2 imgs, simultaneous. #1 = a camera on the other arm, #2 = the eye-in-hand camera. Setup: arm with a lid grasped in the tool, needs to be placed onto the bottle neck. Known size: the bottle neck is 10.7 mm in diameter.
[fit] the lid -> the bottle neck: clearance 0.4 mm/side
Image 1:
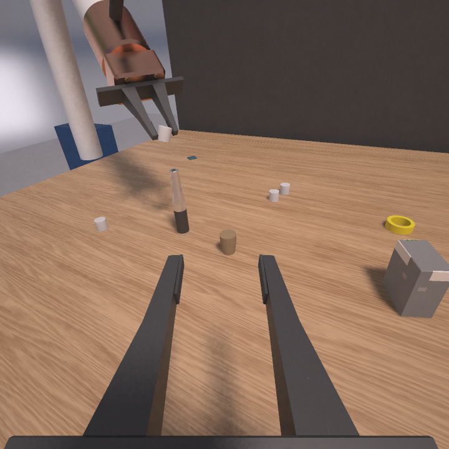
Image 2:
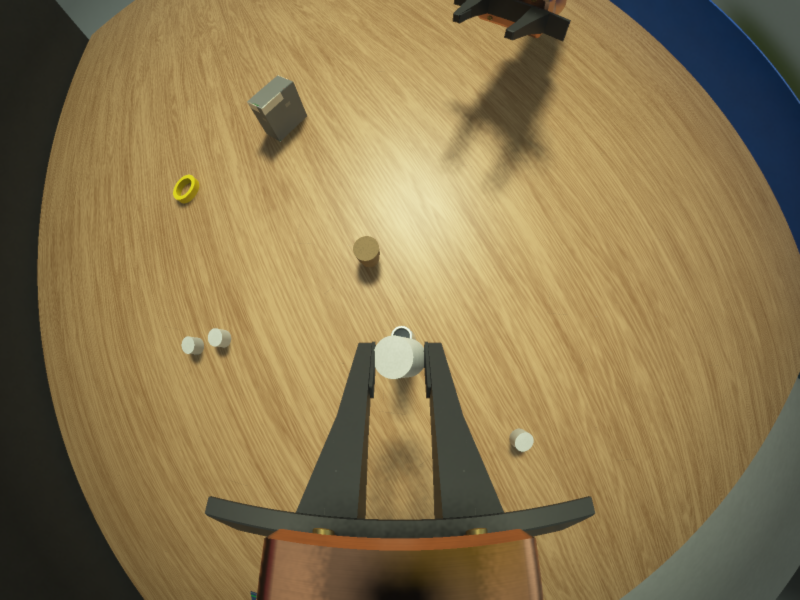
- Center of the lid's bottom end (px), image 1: x=163, y=140
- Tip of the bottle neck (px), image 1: x=173, y=170
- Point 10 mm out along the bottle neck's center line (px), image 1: x=172, y=161
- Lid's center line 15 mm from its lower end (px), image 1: x=165, y=127
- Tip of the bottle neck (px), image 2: x=401, y=336
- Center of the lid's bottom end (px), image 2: x=408, y=357
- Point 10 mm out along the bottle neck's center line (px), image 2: x=400, y=334
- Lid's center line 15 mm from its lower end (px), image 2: x=393, y=357
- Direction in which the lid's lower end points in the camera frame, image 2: [0.37, 0.18, 0.91]
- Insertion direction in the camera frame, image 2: [0.03, 0.18, 0.98]
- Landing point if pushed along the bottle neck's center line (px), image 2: x=408, y=357
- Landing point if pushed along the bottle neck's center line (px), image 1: x=167, y=168

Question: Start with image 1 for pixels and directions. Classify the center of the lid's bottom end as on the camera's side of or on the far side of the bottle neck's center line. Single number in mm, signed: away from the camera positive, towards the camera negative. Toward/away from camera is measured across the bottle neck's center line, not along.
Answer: 9.1

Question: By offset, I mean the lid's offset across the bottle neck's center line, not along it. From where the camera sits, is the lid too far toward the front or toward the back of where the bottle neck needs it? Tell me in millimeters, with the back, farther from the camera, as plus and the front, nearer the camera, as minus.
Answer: +9.1 mm

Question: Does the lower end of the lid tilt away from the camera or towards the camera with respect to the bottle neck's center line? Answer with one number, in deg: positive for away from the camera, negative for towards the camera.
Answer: -6

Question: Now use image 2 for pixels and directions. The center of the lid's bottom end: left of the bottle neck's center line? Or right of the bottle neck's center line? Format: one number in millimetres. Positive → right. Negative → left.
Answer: 3.5

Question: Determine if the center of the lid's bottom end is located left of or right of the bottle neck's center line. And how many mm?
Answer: Right, 3.5 mm
